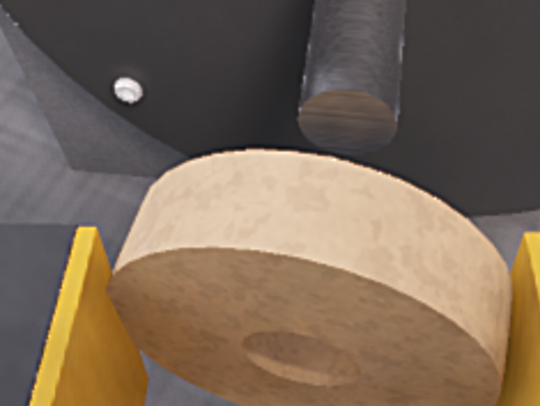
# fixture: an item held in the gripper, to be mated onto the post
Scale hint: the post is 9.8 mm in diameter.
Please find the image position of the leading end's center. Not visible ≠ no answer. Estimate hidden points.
[324, 274]
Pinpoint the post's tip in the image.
[347, 124]
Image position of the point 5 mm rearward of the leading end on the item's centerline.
[310, 322]
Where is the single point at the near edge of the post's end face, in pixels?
[351, 89]
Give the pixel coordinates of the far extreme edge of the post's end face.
[344, 154]
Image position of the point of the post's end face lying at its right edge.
[396, 129]
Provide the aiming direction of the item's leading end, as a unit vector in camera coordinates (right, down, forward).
[0.22, -0.86, 0.47]
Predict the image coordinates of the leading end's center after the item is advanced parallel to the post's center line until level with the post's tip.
[340, 130]
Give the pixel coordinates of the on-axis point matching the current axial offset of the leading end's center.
[332, 269]
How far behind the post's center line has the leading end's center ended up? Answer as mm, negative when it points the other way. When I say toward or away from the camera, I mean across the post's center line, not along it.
1.1
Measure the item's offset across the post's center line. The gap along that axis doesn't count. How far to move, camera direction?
1.1 mm toward the camera.
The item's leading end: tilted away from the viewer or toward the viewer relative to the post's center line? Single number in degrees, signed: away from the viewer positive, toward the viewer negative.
2
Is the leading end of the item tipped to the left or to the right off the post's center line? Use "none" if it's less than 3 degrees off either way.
right
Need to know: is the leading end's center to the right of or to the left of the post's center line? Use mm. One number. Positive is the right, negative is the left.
-0.7
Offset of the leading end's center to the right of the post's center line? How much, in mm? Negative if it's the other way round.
-0.7
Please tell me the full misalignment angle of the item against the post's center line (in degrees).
8 degrees
